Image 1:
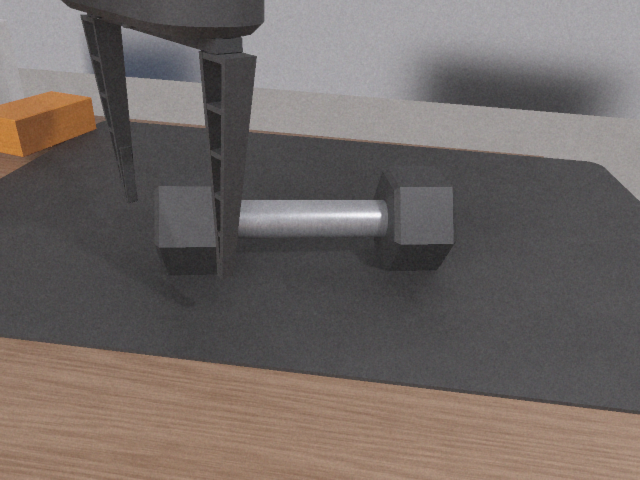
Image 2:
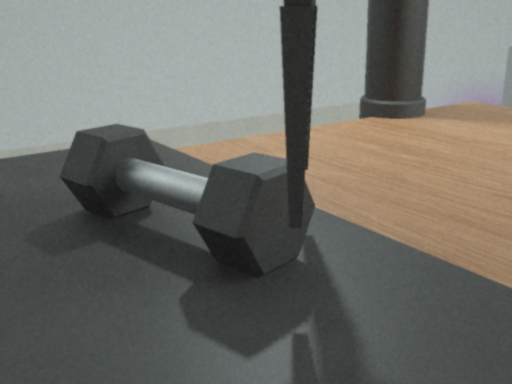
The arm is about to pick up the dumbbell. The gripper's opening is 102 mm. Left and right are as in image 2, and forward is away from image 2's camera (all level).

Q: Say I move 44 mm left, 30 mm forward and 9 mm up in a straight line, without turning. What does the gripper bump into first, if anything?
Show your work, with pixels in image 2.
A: Path of the gripper's tip: [300, 193] to [228, 166]
Height above the table: 36 mm to 44 mm
After 18 mm, a finger hits the dumbbell at [260, 187].
Answer: The dumbbell
